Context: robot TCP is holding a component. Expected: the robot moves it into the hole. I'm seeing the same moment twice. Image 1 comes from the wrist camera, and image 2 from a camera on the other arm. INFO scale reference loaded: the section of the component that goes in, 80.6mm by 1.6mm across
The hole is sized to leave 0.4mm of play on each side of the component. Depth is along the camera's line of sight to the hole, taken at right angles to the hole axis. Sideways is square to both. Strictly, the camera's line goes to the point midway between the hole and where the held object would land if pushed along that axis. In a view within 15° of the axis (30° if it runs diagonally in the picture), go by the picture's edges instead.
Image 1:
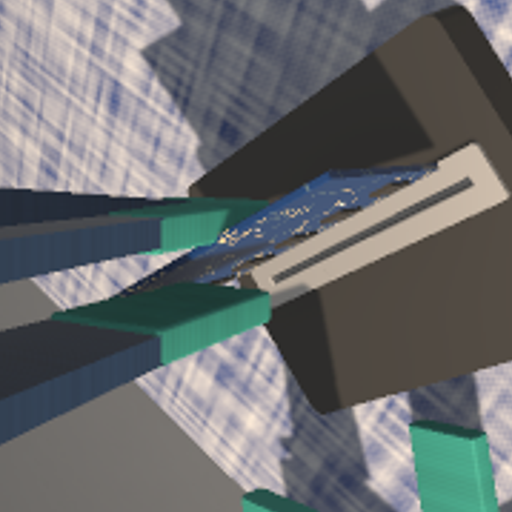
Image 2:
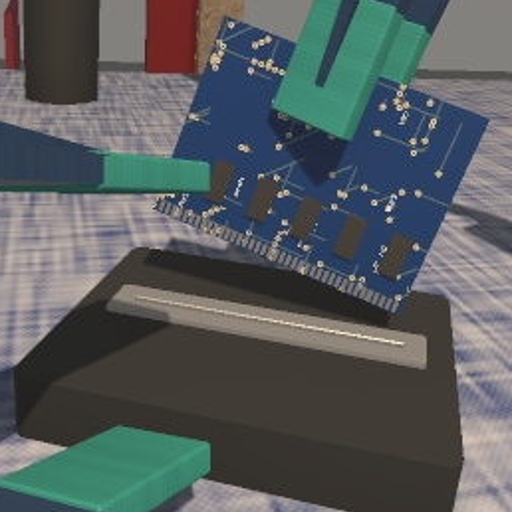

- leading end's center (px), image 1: (310,235)
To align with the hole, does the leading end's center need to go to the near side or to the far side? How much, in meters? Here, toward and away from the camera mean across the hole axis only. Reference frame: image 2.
0.008 m to the near side
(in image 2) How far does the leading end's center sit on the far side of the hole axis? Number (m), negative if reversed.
0.008
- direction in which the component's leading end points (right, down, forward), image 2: [-0.36, 0.91, 0.20]
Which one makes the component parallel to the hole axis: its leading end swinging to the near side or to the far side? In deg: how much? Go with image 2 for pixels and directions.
8.8° to the far side
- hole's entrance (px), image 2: (263,320)
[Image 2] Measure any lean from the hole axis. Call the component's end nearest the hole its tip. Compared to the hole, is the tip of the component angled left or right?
Left.
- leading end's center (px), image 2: (272,260)
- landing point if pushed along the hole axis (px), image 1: (342,213)
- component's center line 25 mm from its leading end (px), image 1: (262,246)
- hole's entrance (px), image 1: (358,237)
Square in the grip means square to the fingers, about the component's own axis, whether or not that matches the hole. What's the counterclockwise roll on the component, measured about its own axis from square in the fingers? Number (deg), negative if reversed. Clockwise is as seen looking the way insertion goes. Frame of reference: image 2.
28.2
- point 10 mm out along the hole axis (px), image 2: (266,291)
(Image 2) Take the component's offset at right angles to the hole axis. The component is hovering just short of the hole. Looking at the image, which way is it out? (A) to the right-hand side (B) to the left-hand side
A
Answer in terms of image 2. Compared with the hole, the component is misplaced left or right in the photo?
Right
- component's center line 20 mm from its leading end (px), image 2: (297,200)
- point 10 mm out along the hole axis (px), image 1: (339,251)
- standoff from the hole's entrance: 0.016 m
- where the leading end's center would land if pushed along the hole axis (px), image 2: (268,308)
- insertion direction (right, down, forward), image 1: [0.58, -0.29, 0.76]
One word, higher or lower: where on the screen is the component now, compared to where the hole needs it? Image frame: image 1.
higher
